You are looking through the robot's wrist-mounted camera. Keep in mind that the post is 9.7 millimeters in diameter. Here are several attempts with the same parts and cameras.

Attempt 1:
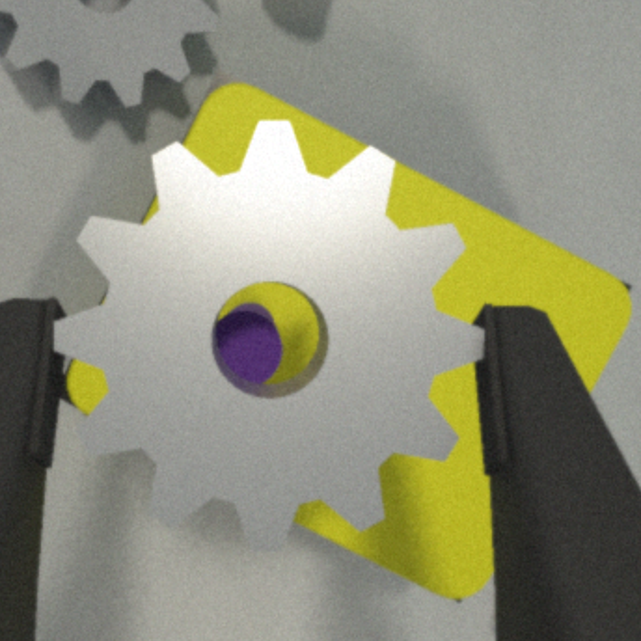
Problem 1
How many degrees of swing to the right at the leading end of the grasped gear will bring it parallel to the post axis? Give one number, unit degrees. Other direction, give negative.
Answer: +1

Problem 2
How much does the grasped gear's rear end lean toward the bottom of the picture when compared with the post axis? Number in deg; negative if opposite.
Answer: 0

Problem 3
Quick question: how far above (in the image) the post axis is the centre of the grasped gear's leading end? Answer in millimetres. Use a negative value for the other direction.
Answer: +2.3

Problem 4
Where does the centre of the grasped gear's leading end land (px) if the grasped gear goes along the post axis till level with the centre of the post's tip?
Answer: (267, 331)

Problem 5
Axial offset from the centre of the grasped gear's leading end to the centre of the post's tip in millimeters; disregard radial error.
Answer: Unclear when looking along the axis: about 0 to 11 mm. A side view would help.

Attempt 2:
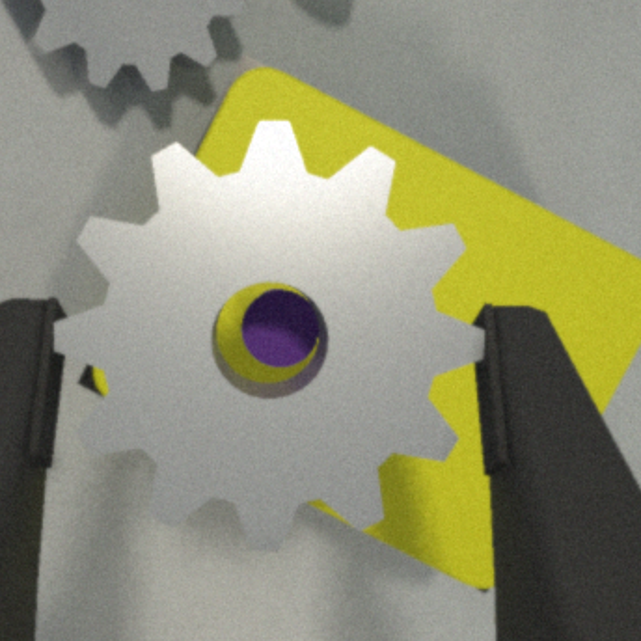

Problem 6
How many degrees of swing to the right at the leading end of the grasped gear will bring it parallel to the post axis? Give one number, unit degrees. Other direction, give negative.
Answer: +1

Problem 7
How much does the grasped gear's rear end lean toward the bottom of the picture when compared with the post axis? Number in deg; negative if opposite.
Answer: +1

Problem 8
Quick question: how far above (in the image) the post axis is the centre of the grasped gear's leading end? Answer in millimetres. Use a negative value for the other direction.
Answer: -0.3

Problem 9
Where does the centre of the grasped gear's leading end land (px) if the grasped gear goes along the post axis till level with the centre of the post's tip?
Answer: (268, 330)

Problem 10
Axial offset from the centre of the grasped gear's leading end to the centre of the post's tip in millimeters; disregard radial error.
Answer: Unclear when looking along the axis: about 0 to 10 mm. A side view would help.

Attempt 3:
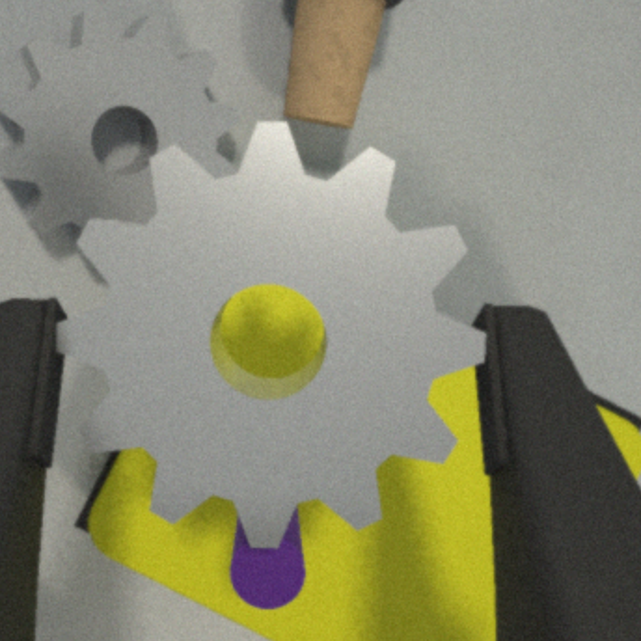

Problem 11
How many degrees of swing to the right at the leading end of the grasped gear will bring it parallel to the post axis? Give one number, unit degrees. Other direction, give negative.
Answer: -2

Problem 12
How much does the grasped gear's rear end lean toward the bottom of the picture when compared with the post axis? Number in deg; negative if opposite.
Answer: +4

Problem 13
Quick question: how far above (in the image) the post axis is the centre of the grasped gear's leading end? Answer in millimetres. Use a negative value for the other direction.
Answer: +31.6

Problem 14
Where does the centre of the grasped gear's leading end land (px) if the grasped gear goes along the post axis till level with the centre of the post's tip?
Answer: (271, 326)

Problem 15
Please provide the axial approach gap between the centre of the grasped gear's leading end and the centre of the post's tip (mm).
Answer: 4.7

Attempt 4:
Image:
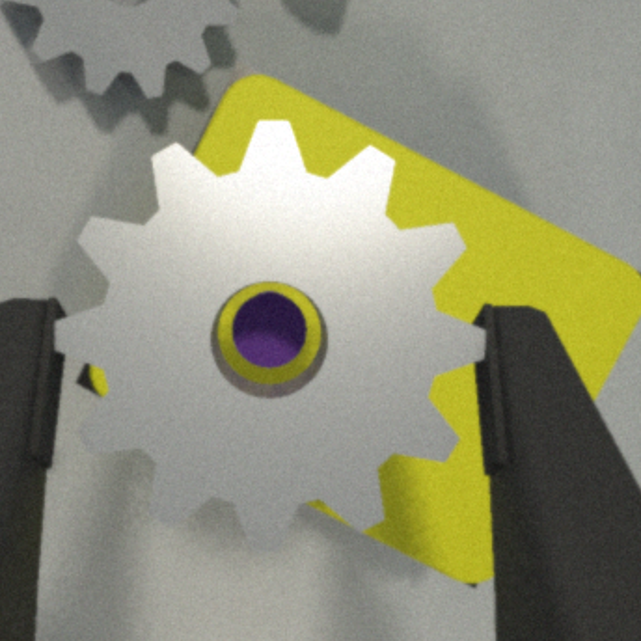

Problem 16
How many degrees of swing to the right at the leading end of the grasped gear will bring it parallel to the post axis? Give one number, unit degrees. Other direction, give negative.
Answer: 0

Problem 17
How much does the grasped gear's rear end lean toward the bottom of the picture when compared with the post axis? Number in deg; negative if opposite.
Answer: 0

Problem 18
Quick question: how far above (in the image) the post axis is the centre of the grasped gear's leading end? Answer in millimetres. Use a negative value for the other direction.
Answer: 0.0

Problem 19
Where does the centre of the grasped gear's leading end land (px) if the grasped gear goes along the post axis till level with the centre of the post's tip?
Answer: (269, 330)

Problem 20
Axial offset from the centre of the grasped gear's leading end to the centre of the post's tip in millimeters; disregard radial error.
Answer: Unclear when looking along the axis: about 3 to 14 mm. A side view would help.

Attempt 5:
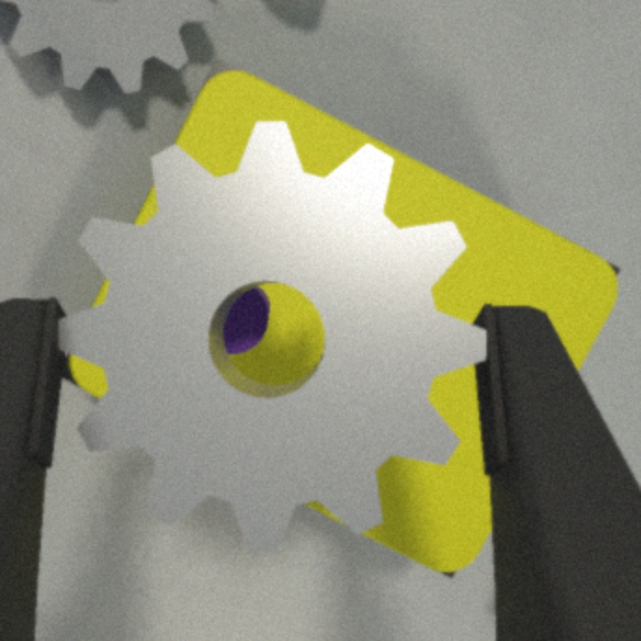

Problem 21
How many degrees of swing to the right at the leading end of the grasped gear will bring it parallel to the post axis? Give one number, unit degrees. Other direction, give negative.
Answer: -4

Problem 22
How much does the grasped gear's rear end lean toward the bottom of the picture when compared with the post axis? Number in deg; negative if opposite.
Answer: -1

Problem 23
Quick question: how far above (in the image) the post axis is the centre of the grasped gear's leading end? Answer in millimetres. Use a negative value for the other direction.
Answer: -1.7

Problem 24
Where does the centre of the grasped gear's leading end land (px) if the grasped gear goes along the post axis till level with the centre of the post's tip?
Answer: (274, 330)

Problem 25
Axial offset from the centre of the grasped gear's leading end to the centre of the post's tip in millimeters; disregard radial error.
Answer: Unclear when looking along the axis: about 5 to 16 mm. A side view would help.

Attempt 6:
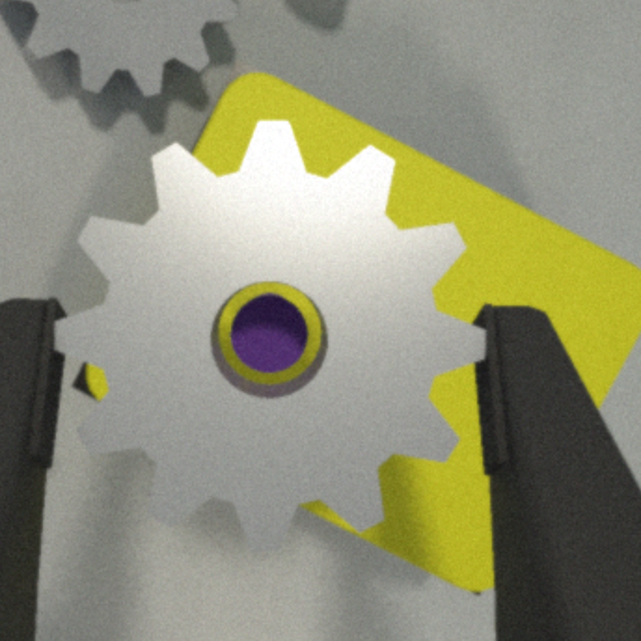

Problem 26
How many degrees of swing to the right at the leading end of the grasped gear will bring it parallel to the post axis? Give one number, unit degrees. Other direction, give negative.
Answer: 0

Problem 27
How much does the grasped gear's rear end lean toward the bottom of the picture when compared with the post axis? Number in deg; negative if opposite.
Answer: 0

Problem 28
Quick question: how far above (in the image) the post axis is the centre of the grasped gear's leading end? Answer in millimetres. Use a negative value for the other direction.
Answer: +0.3

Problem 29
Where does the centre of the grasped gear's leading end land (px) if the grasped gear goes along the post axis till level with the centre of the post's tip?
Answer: (269, 331)

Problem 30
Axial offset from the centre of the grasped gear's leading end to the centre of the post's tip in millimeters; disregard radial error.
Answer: Unclear when looking along the axis: about 0 to 11 mm. A side view would help.
